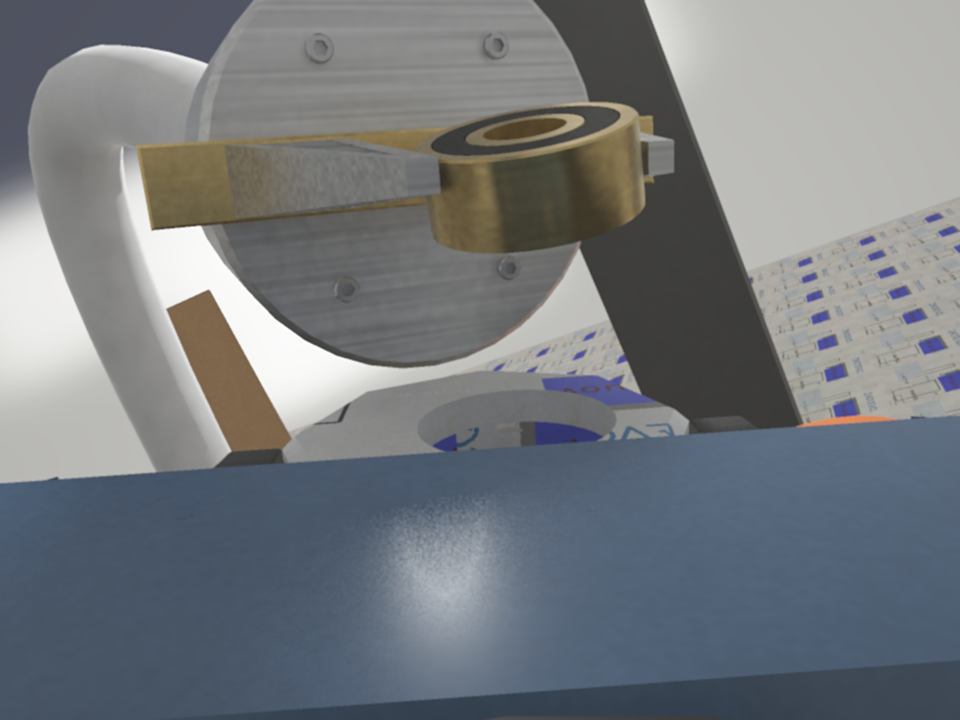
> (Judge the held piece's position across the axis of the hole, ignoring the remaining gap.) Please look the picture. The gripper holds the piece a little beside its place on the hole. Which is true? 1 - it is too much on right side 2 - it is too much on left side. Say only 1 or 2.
1
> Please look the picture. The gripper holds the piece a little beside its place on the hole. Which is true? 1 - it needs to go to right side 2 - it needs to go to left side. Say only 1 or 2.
2
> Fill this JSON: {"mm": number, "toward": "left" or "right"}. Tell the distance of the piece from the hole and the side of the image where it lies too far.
{"mm": 4.6, "toward": "right"}
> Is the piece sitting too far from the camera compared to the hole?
No
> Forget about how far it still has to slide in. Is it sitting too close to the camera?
Yes
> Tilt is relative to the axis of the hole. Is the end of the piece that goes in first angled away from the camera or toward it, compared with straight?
away
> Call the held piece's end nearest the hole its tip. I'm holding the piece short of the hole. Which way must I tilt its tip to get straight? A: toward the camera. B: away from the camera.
A
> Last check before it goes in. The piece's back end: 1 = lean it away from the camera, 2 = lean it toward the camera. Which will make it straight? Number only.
1
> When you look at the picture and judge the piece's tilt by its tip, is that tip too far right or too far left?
The tip is too far right.
